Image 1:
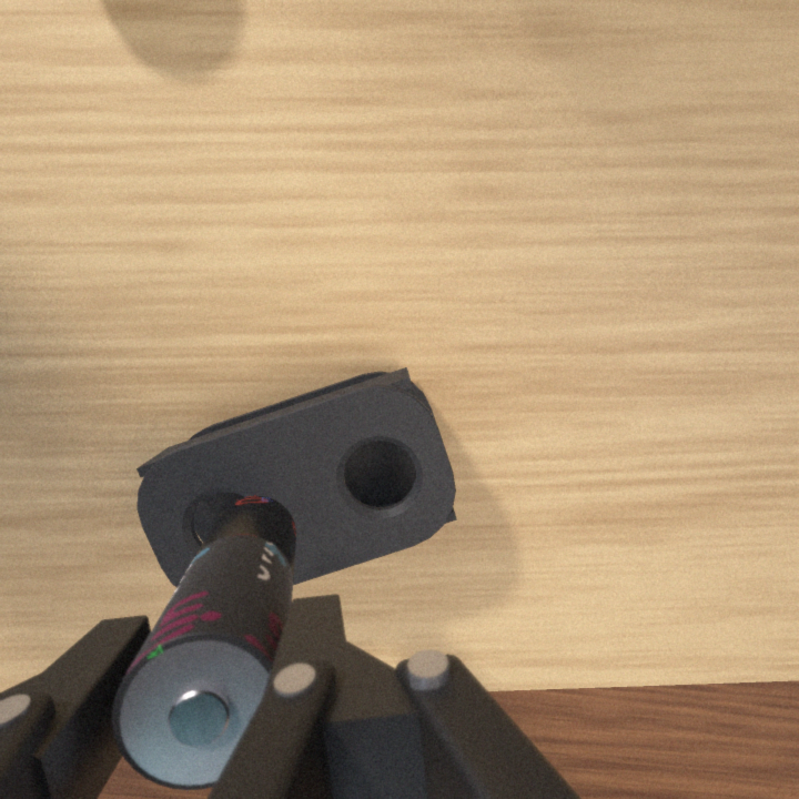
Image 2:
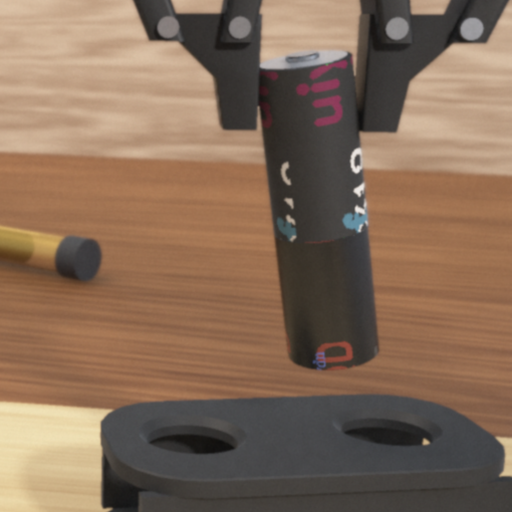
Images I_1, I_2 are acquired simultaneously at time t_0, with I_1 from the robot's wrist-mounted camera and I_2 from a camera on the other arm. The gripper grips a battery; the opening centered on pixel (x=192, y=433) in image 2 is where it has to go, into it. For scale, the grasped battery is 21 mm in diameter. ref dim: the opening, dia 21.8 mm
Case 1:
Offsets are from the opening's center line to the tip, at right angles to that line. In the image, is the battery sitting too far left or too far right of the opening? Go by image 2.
Right
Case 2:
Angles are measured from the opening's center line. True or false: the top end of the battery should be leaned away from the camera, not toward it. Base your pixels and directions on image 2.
True
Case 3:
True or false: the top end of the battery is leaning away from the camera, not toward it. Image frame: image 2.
False
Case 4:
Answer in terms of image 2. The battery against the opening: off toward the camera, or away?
away
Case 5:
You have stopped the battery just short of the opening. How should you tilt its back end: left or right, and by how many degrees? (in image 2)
Right, 9°
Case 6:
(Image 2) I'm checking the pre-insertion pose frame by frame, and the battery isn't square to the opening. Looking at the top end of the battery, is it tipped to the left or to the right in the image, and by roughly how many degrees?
To the left, about 9°
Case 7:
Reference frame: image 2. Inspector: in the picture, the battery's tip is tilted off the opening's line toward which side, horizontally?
Right
